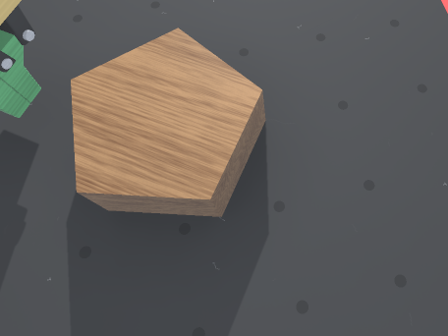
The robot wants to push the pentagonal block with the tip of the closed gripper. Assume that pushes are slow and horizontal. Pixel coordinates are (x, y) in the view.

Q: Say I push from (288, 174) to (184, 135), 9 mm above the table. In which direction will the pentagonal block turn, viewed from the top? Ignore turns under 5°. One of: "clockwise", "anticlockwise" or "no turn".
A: no turn
